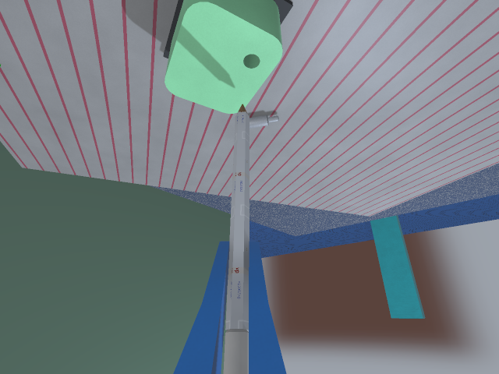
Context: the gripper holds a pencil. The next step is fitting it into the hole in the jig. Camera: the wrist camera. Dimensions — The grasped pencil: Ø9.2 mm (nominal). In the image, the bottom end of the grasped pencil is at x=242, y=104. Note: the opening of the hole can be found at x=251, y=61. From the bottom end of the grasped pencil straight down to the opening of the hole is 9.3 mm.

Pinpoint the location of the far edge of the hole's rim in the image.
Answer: x=251, y=68

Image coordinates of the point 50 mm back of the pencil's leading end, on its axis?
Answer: x=241, y=161

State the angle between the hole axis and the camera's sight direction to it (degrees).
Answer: 39°

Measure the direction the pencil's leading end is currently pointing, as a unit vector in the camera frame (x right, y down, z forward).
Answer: [0.00, -0.83, 0.56]

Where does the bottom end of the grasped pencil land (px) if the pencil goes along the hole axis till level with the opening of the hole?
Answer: x=242, y=94

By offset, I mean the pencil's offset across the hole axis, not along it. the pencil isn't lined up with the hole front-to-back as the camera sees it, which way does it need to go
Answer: forward, toward the camera

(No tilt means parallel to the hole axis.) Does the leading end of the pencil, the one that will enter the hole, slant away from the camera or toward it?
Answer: away

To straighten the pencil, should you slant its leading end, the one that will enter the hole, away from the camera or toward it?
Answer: toward
